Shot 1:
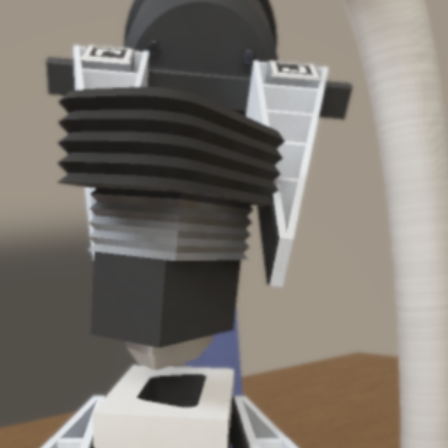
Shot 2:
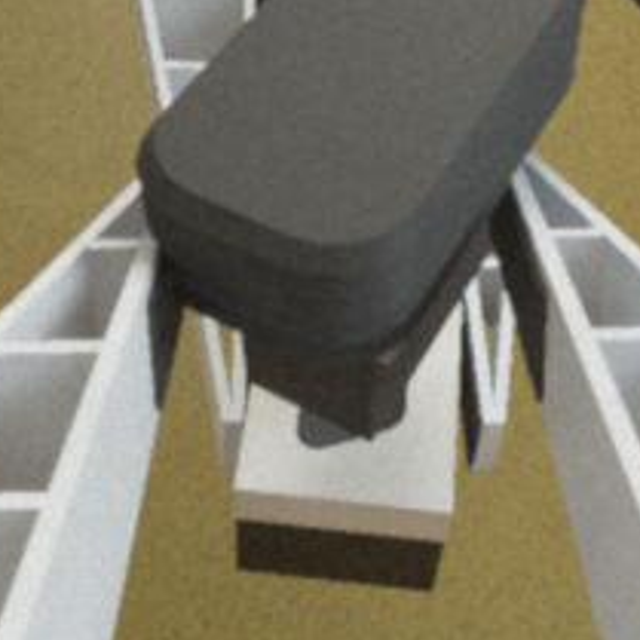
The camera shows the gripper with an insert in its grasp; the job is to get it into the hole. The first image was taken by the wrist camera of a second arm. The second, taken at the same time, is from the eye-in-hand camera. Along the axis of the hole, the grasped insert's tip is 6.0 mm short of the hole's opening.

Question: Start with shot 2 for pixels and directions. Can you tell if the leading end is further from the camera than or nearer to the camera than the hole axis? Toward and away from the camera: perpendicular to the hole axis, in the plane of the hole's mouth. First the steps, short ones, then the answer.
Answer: Shot 2: leading end at (376, 340), hole at (358, 350)
Shot 1: leading end at (165, 361), hole at (172, 388)
Let g be the gap along the axis, d the offset away from shot 2's camera, and s the offset to the right in shot 2
s ≈ 2.3 mm
In shot 2 it looks 1.6 mm out along the axis: 0.56 g + 0.83 d - 0.01 s = 1.6
In shot 1 it looks 6.4 mm out along the axis: 0.97 g - 0.25 d + 0.03 s = 6.4
Solving: g = 6.0 mm, d = -2.1 mm
=> Nearer

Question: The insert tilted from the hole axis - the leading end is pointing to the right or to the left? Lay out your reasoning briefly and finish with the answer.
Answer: Leading end at (376, 340)
50 mm back along its center line: (378, 70)
If it were straight, that would be at (410, 72)
The difference has a component of 31.9 px to the left
At about 9.39 px/mm, that's 31.9 / 9.39 = 3.4 mm
Its back end leans asin(3.4 / 50) = 4° that way, so its leading end points to the right
=> Right

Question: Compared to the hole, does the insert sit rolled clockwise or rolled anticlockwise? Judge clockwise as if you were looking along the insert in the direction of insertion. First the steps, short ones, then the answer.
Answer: Across its leading end, its midline runs from (352, 329) to (400, 351)
Matched to the hole, that would run from (349, 338) to (403, 342)
So it's rolled about 24° clockwise
=> Clockwise

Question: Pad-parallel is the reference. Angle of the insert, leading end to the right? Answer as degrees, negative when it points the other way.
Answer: 0
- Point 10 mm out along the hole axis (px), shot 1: (173, 347)
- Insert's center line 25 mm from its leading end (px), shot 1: (173, 254)
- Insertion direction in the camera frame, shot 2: [-0.05, 0.67, 0.74]
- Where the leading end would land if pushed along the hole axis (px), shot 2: (373, 365)
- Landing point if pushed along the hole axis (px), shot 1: (164, 385)

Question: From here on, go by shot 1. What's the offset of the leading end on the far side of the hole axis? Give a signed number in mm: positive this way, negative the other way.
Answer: 2.4

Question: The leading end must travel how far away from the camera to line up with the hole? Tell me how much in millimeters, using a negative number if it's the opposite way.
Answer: -2.4

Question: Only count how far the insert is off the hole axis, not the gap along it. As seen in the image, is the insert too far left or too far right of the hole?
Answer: Too far left

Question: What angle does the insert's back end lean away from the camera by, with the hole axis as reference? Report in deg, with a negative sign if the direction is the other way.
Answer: 0
